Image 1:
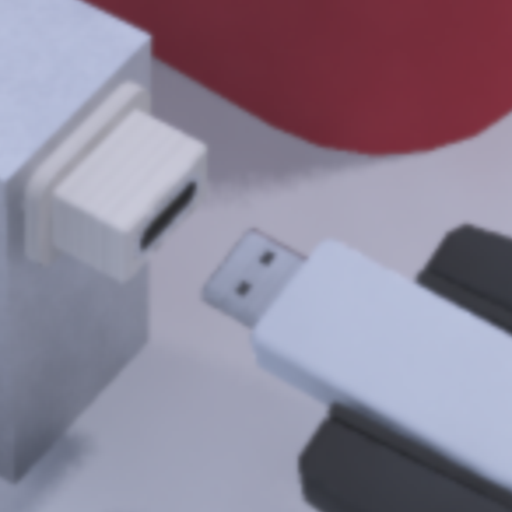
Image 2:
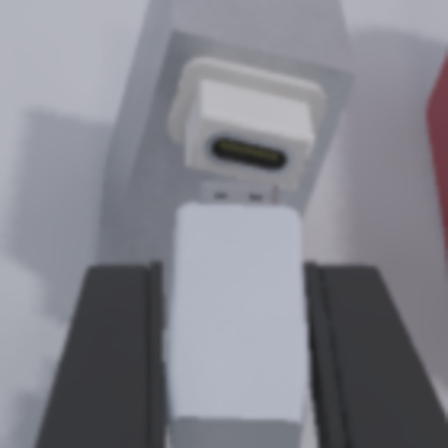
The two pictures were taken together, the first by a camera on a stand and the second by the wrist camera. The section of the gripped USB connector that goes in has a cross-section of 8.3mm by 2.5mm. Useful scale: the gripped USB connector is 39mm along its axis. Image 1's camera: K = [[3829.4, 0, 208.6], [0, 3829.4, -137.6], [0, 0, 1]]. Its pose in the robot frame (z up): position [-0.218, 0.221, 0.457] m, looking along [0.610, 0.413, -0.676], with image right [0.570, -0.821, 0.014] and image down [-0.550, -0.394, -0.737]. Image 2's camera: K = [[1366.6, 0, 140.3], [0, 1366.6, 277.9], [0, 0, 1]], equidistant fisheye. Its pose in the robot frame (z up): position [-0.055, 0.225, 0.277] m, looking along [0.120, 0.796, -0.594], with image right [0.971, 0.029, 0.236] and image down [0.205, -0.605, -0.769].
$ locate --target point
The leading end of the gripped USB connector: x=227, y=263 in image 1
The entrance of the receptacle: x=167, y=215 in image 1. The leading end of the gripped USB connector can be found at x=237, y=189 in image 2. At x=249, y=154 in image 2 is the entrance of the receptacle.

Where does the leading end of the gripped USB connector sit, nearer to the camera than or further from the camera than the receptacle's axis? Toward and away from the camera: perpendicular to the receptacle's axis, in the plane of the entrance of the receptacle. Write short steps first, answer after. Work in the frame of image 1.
Image 1: tip at x=227, y=263, receptacle at x=167, y=215
Image 2: tip at x=237, y=189, receptacle at x=249, y=154
Let g be the gap along the axis, d the offset away from image 1's camera, and s the offset downward in image 1
s ≈ 1.3 mm
In image 1 it looks 6.6 mm out along the axis: 0.92 g + 0.38 d = 6.6
In image 2 it looks 3.6 mm out along the axis: 0.53 g + 0.81 d + 0.25 s = 3.6
Solving: g = 7.5 mm, d = -0.9 mm
Answer: Nearer
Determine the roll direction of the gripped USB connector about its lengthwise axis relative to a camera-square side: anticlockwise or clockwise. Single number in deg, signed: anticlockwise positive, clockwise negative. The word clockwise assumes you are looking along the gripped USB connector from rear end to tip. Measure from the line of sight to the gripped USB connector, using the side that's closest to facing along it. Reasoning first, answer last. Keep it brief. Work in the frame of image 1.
Across its tip, its midline runs from x=200, y=298 to x=253, y=229
Square to the camera, that would run from x=204, y=304 to x=249, y=223
So it's rolled about 22° clockwise
Answer: -22
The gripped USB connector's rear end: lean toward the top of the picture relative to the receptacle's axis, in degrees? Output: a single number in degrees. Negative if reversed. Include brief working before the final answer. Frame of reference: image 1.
Tip at x=227, y=263
20 mm back along its center line: x=413, y=368
If it were straight, that would be at x=417, y=364
The difference has a component of 4.8 px toward the bottom of the picture
At about 11.63 px/mm, that's 4.8 / 11.63 = 0.4 mm
Its rear end leans asin(0.4 / 20) = 1° that way, so its tip points toward the top of the picture
Answer: -1
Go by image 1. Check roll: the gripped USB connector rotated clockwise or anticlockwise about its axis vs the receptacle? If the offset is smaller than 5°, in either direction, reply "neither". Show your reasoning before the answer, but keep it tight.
Across its tip, its midline runs from x=200, y=298 to x=253, y=229
Matched to the receptacle, that would run from x=199, y=291 to x=254, y=236
So it's rolled about 14° anticlockwise
Answer: Anticlockwise
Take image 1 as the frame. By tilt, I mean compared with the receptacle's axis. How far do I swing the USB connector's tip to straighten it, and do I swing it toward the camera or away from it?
2°, toward the camera
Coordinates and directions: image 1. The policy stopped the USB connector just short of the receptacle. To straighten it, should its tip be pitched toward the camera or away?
Its tip should be pitched toward the camera.
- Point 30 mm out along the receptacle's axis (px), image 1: x=451, y=365
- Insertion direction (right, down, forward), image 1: [-0.82, -0.39, 0.41]
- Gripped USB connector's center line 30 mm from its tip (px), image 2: x=236, y=371
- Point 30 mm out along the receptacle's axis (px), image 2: x=260, y=326
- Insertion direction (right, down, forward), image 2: [0.03, -0.60, 0.80]
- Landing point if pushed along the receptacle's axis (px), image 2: x=235, y=152
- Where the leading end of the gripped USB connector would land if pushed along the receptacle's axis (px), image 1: x=157, y=226
